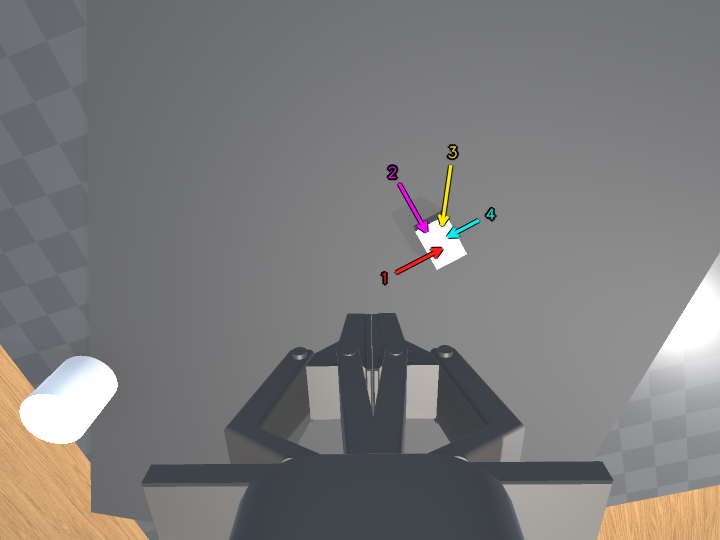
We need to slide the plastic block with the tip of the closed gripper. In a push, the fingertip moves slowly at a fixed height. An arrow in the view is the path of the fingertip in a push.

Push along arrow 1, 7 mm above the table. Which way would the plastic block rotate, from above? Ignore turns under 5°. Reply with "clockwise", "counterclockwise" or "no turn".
counterclockwise
